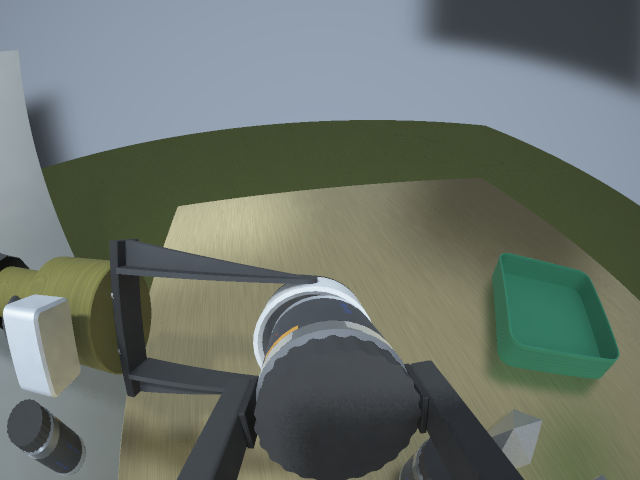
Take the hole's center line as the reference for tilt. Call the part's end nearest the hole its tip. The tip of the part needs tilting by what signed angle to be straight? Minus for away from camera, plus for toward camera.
+1.9°
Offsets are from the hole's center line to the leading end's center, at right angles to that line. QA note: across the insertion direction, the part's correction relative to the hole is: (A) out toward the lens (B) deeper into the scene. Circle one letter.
B
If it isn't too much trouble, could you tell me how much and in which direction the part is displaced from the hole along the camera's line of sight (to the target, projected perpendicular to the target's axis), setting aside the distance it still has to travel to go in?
1.2 mm toward the camera
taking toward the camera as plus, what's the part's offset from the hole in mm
+1.2 mm
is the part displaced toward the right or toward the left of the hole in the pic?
toward the right
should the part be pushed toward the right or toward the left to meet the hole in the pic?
toward the left
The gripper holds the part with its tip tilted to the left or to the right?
The tip is tilted to the left.
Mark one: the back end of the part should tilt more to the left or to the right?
left
